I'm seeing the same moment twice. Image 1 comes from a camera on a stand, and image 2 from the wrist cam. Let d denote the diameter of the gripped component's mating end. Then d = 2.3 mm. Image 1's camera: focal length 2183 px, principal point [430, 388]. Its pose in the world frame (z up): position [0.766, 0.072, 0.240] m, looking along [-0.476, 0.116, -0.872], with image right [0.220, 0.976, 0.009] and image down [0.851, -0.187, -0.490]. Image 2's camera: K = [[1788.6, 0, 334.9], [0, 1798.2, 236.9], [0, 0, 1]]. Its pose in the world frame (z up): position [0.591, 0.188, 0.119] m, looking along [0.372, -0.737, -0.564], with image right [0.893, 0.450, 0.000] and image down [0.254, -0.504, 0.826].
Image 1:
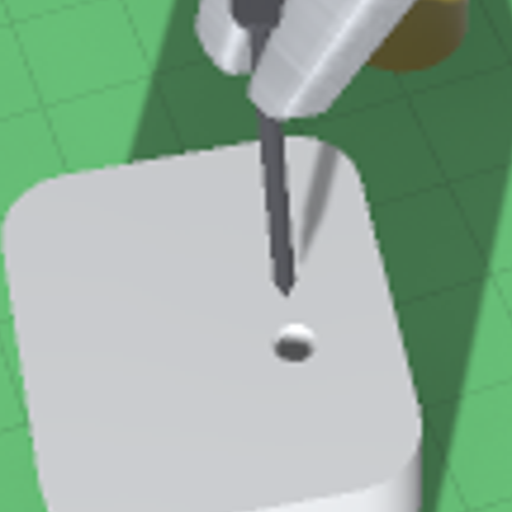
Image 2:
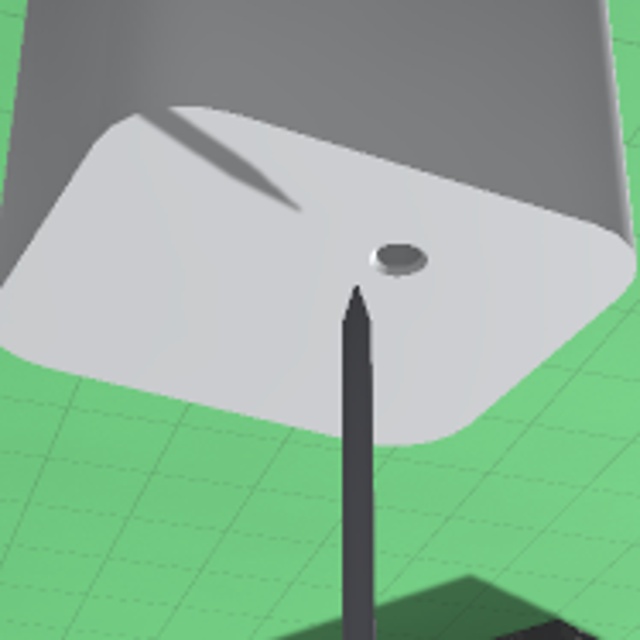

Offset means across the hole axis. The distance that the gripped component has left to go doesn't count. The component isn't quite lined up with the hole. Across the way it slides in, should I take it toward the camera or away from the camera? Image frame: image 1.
toward
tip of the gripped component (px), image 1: [286, 296]
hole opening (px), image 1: [294, 343]
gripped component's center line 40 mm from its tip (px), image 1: [264, 61]
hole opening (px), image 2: [398, 260]
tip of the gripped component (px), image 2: [356, 286]
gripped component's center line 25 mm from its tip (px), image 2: [358, 591]
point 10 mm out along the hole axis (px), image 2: [401, 370]
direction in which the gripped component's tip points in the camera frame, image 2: [0.00, -0.83, 0.56]
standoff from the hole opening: 3.5 mm
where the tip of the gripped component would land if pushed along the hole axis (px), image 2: [356, 248]
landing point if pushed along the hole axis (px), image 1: [287, 313]
